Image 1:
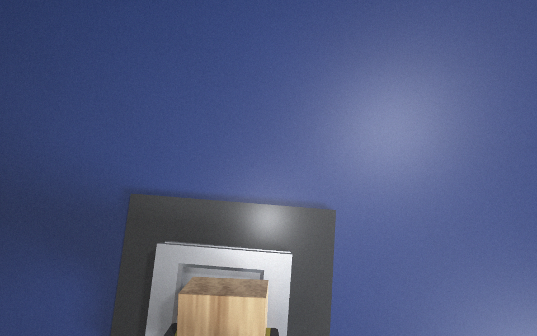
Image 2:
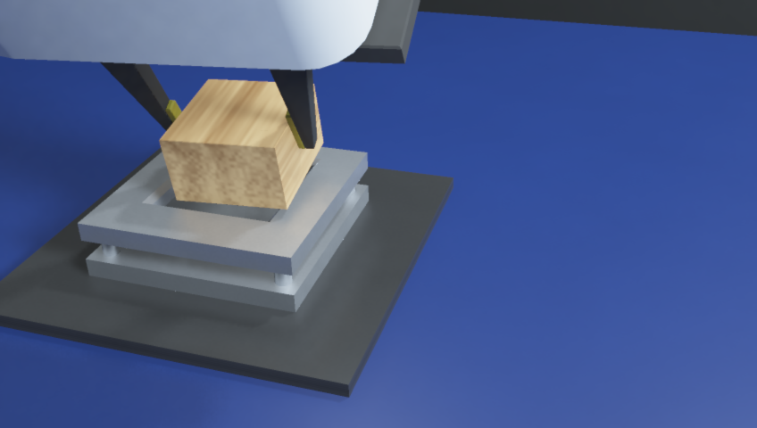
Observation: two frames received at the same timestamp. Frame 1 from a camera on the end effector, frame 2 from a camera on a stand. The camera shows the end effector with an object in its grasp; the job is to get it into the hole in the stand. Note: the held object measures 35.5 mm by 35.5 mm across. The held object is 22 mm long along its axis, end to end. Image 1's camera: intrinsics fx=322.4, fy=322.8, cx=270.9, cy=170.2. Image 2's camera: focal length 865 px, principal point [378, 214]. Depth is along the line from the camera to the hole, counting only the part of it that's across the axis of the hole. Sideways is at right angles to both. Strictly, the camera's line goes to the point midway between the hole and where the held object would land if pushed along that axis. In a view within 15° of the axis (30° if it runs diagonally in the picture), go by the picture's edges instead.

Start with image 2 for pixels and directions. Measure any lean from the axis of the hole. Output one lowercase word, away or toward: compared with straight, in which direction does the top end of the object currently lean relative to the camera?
toward
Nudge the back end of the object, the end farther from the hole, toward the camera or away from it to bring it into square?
Away from it
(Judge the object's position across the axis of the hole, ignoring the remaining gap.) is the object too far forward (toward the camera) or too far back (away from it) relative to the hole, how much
too far forward, 3 mm
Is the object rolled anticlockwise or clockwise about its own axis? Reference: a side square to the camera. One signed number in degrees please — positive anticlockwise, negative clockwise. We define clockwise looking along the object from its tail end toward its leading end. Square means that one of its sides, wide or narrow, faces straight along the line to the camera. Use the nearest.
-28
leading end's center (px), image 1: [229, 316]
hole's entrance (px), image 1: [216, 311]
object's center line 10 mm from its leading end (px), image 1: [225, 326]
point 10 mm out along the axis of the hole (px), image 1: [213, 318]
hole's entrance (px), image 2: [235, 179]
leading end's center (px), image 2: [252, 170]
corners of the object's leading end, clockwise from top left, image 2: [222, 136], [323, 143], [287, 209], [176, 200]
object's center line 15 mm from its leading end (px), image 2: [243, 130]
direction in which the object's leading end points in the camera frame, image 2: [0.09, 0.79, 0.61]
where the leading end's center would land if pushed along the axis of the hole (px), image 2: [253, 183]
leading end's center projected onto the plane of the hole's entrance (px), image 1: [230, 313]
